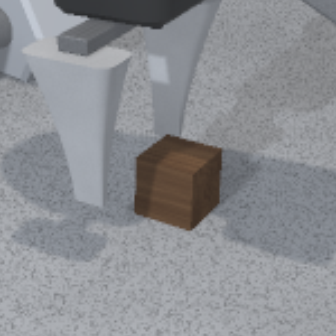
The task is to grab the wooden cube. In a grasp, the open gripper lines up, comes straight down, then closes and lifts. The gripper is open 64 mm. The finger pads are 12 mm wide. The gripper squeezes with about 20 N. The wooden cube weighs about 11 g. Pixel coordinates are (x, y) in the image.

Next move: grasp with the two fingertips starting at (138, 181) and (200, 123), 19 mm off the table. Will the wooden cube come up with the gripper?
Yes
